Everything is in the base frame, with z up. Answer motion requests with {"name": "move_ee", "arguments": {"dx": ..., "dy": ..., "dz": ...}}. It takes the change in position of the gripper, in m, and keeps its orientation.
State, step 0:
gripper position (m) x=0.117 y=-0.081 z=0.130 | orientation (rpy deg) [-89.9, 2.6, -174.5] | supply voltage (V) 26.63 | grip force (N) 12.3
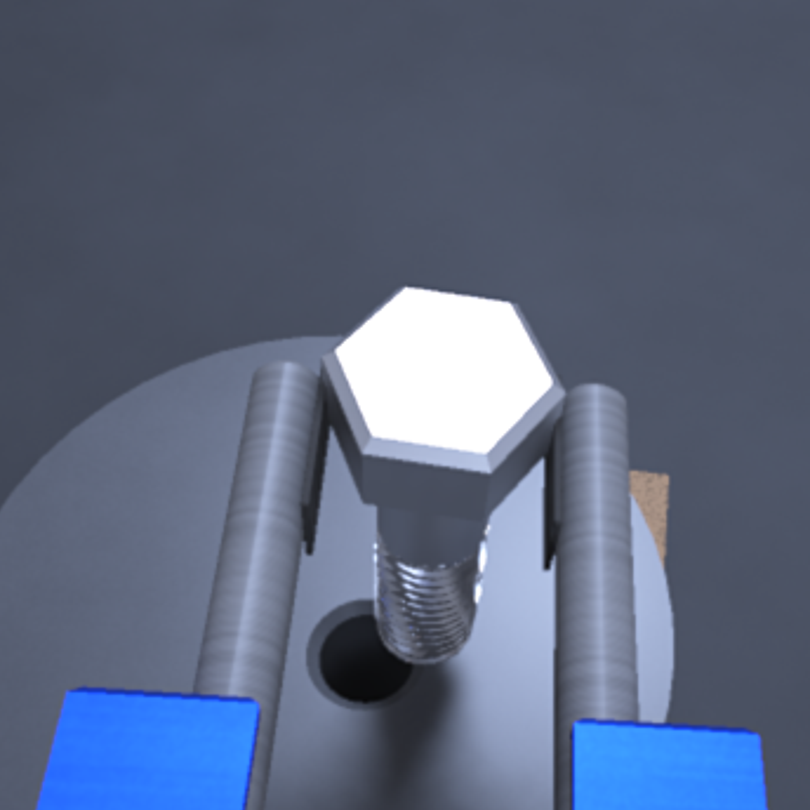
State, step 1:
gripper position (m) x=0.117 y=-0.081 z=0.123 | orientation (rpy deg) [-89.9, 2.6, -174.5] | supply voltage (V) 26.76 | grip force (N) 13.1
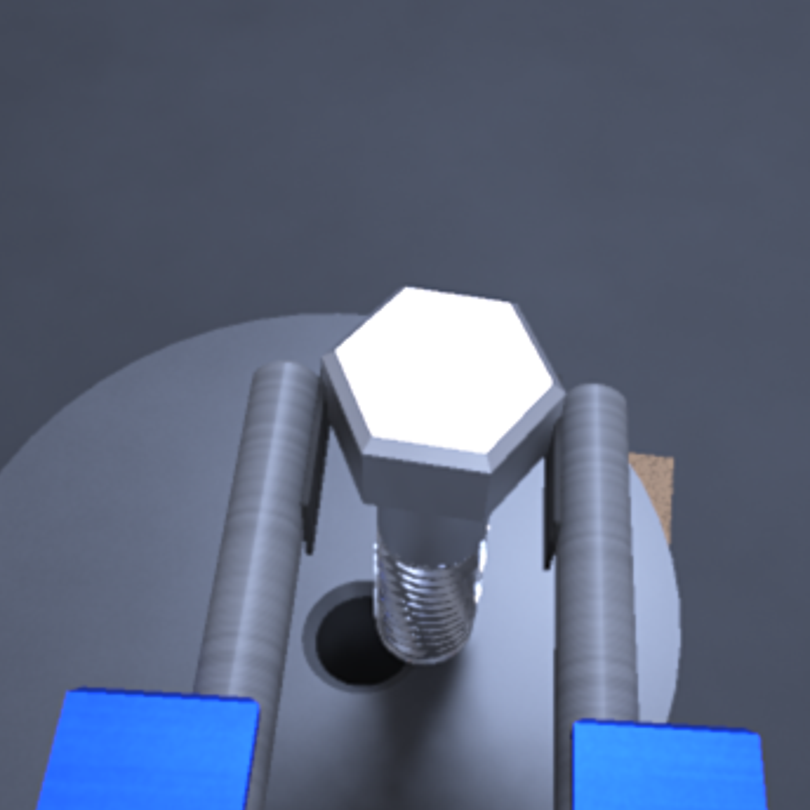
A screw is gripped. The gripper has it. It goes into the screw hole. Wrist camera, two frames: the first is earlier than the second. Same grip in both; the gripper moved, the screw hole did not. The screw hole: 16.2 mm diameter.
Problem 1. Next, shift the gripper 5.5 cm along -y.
{"name": "move_ee", "arguments": {"dx": 0.000, "dy": -0.055, "dz": 0.000}}
